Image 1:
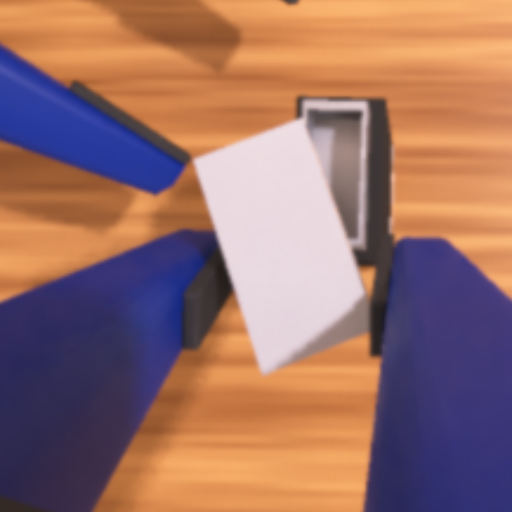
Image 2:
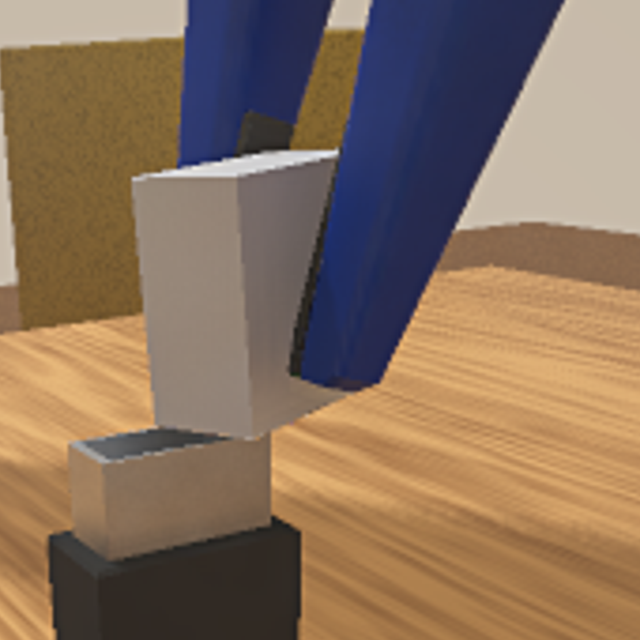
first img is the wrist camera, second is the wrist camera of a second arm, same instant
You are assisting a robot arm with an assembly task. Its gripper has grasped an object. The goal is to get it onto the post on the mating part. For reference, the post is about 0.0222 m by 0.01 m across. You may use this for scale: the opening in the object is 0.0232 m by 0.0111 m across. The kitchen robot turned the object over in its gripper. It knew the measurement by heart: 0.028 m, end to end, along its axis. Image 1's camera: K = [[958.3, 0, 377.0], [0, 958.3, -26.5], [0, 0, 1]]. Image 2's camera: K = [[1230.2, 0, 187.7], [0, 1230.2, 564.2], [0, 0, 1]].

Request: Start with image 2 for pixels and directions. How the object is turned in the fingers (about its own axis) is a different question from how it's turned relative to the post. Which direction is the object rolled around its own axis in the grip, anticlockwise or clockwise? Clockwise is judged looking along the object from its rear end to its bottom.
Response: Anticlockwise

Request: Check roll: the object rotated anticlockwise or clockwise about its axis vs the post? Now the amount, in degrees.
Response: Anticlockwise, 23°

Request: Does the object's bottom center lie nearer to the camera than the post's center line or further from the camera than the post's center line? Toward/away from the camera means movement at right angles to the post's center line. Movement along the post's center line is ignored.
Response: Further

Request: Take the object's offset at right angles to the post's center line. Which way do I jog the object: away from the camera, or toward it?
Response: toward

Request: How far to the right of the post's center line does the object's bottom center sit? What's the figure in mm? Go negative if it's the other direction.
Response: 12.2

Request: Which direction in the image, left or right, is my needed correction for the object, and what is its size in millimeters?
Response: Left, 12.2 mm

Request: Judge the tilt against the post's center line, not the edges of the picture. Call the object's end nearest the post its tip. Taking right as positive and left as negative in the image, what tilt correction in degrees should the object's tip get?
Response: -3°
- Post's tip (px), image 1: (332, 173)
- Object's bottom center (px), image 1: (301, 252)
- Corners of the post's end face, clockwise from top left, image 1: (303, 100), (367, 101), (361, 249), (295, 247)
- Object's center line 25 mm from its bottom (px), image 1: (285, 243)
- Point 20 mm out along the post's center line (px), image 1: (320, 160)
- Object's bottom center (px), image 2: (270, 404)
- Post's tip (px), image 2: (169, 437)
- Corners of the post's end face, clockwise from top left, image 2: (66, 442), (228, 413), (270, 432), (101, 464)
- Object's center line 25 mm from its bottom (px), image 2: (257, 188)
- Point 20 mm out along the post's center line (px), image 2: (162, 267)
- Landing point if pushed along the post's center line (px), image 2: (270, 428)
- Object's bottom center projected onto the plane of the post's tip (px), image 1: (303, 252)

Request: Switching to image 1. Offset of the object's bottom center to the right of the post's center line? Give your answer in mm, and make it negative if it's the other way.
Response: -4.1

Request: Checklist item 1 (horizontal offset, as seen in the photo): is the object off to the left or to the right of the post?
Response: Left

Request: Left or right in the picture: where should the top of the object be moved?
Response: Left

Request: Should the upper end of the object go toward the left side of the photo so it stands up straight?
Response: Yes
